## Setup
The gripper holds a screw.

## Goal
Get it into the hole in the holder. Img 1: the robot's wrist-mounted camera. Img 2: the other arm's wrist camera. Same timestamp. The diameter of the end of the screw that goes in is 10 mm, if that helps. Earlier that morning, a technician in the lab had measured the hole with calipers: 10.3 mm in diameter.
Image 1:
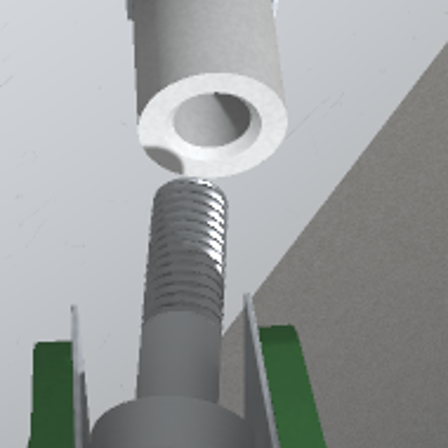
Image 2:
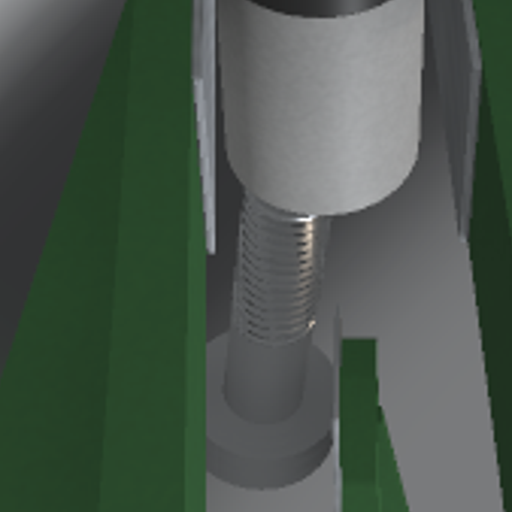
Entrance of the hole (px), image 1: (212, 127)
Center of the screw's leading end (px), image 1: (190, 201)
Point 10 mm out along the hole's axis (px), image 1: (218, 185)
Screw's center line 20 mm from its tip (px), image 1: (182, 325)
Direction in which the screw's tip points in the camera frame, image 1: [0.07, -0.82, 0.57]
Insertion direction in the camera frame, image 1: [-0.04, -0.84, 0.54]
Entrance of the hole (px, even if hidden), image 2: (322, 139)
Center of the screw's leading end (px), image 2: (290, 184)
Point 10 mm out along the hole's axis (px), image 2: (322, 203)
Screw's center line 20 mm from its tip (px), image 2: (274, 302)
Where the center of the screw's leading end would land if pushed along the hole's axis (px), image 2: (288, 119)
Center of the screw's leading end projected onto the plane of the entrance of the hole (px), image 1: (186, 143)
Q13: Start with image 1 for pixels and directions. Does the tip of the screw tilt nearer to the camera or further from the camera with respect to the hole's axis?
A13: Further
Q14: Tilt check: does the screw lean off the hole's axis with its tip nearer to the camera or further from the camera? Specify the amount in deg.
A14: Further, 2°
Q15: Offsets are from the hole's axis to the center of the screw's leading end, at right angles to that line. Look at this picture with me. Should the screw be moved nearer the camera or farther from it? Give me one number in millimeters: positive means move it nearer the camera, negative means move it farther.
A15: +2.5 mm
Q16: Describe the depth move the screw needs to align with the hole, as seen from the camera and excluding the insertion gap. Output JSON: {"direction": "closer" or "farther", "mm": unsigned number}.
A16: {"direction": "closer", "mm": 2.5}
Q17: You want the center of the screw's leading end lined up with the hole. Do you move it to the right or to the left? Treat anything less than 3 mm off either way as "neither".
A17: Right
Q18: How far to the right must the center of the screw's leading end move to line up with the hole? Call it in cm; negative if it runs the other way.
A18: +0.37
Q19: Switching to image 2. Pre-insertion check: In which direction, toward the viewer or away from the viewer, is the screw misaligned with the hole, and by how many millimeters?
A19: Away from the viewer, 2.9 mm
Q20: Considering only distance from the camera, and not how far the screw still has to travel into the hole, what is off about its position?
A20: It is too far from the camera
